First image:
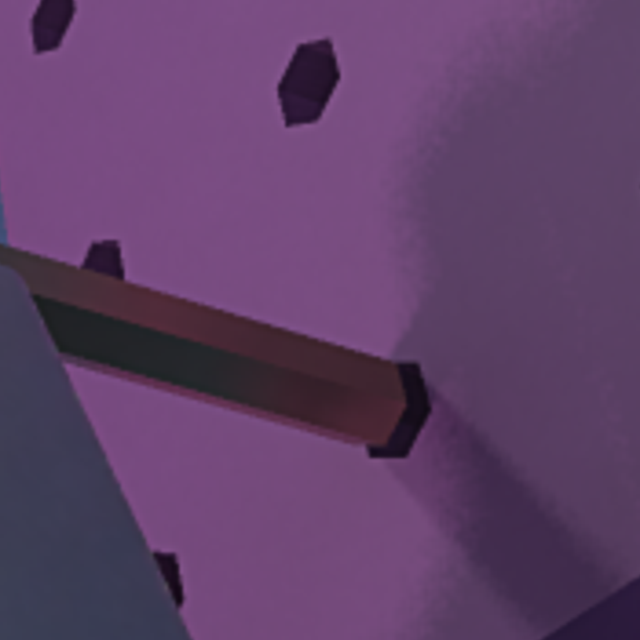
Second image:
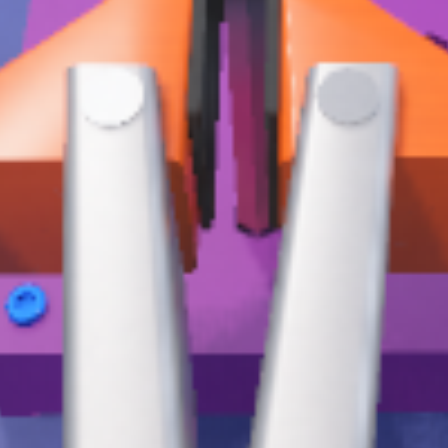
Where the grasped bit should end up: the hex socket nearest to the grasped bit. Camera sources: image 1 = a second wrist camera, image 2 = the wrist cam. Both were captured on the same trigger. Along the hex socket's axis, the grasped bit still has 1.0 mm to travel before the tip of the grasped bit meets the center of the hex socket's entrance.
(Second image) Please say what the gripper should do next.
It's lined up and straight, so guide it straight in.
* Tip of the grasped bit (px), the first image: [378, 405]
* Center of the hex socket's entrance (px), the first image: [393, 410]
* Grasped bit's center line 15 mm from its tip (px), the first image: [153, 339]
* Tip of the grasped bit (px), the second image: [257, 212]
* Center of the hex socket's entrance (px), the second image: [257, 217]
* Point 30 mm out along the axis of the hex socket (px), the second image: [250, 83]
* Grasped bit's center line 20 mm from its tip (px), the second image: [253, 127]
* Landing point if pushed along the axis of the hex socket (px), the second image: [257, 216]
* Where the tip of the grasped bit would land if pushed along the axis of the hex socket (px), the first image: [393, 409]
